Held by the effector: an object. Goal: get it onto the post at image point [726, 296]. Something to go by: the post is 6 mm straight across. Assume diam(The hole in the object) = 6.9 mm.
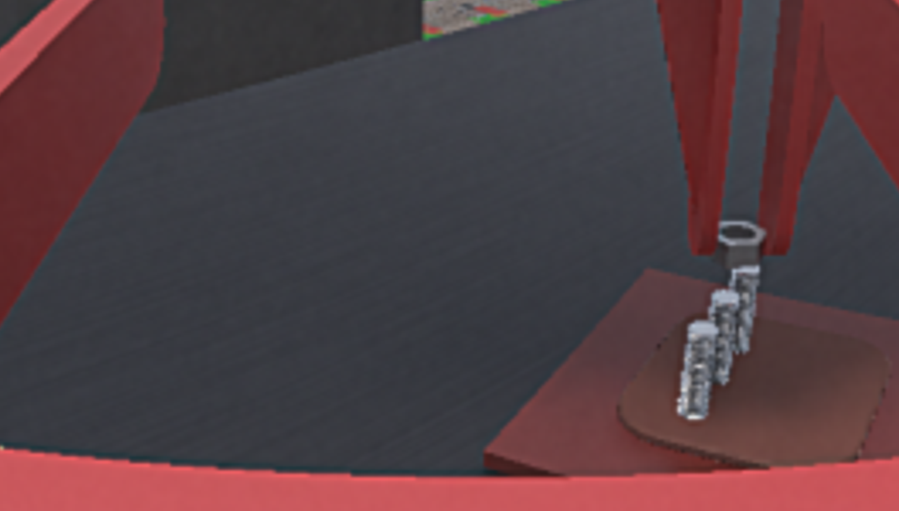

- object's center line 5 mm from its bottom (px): [737, 233]
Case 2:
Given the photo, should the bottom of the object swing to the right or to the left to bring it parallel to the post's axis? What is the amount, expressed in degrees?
0°
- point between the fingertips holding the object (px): [735, 250]
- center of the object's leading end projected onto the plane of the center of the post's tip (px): [722, 351]
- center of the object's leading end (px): [734, 257]
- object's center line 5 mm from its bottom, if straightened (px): [737, 233]
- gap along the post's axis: 2.05 cm
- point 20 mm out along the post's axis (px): [736, 210]
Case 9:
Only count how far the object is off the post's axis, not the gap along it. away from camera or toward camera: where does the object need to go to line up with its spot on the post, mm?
away from camera, 22.7 mm
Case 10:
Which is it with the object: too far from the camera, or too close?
Too close to the camera, 22.7 mm.
